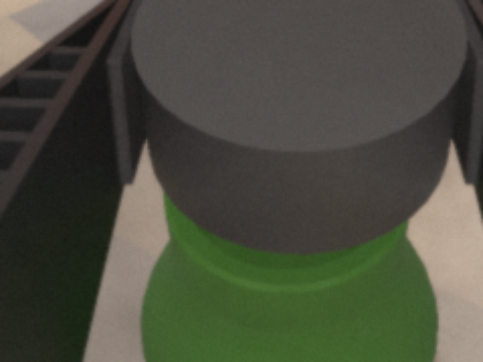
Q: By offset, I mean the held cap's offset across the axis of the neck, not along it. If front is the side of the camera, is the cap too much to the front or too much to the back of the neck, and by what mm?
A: Too much to the front, 2.4 mm.
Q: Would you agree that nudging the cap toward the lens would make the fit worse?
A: Yes
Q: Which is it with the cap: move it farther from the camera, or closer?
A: Move it farther from the camera, 2.4 mm.
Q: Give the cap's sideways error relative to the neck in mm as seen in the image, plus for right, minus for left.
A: +1.7 mm
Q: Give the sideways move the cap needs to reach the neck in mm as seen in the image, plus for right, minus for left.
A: -1.7 mm
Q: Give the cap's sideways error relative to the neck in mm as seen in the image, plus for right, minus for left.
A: +1.7 mm
